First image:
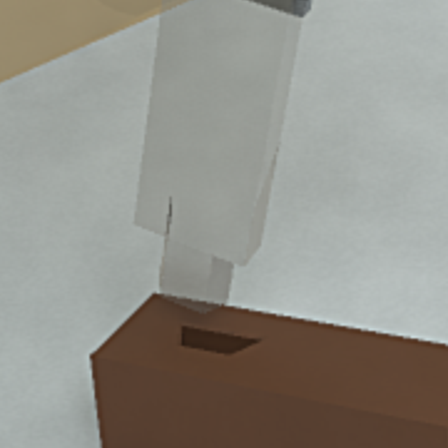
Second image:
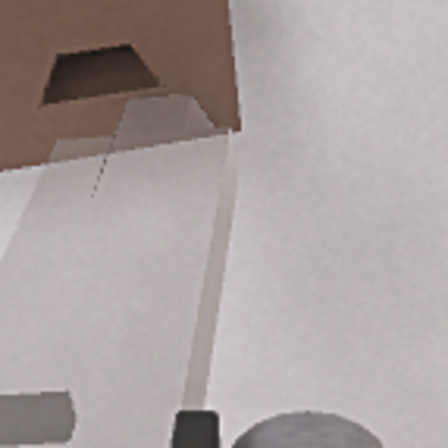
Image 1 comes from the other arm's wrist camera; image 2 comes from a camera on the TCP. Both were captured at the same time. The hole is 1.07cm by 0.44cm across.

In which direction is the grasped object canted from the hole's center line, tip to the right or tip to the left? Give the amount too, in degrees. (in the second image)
14.4° right
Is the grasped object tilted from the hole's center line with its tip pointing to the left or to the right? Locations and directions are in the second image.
right
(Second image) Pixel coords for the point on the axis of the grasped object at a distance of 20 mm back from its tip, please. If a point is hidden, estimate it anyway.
[129, 223]
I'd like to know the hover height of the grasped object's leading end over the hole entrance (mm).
3
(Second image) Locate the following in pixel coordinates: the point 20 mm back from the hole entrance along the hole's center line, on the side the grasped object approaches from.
[126, 184]
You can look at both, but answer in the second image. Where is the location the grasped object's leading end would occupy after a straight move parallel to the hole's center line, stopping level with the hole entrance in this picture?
[158, 99]
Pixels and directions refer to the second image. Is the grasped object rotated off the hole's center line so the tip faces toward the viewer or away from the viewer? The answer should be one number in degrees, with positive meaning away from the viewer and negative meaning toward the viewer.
5.5
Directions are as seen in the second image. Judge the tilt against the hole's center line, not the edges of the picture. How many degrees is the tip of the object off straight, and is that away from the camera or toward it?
5.5°, away from the camera
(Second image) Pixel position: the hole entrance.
[98, 74]
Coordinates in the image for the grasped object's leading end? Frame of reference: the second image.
[163, 113]
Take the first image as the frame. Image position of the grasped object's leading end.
[187, 298]
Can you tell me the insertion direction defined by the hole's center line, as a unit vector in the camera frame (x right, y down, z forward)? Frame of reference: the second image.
[-0.26, -0.53, 0.80]
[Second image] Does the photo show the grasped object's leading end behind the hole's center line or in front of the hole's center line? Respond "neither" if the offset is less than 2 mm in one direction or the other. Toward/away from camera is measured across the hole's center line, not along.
behind
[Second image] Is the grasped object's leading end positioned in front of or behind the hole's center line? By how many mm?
4 mm behind
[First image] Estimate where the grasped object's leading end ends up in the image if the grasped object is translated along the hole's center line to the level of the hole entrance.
[189, 319]
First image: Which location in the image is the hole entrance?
[213, 339]
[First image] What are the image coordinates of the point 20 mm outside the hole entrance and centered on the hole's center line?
[199, 184]
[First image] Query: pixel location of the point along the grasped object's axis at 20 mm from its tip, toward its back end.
[208, 159]
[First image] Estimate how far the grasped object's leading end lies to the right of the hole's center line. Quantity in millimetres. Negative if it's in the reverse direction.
-3
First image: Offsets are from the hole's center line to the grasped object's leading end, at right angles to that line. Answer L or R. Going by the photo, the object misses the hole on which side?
L
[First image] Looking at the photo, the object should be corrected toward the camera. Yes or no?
Yes
